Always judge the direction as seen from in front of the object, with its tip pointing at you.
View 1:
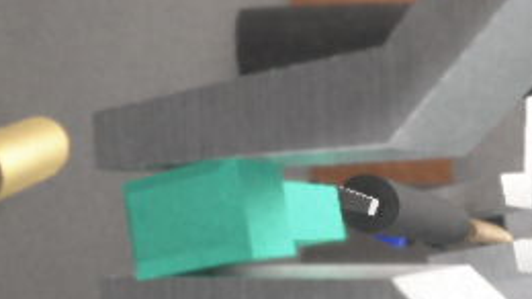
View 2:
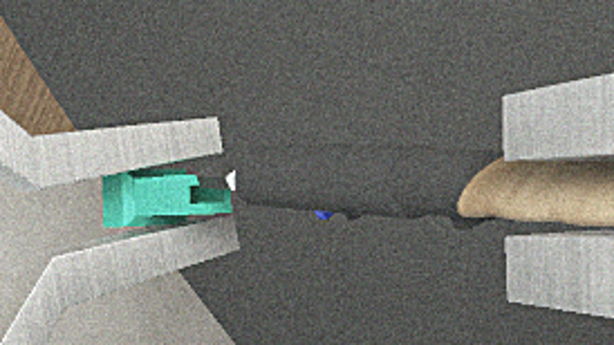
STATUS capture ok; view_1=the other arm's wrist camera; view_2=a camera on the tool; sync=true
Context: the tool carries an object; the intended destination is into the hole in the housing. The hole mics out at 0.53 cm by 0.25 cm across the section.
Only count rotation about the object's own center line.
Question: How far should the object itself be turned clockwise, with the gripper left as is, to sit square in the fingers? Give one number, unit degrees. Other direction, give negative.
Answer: -30.2

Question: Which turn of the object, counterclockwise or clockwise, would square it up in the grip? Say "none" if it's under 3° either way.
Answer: Counterclockwise
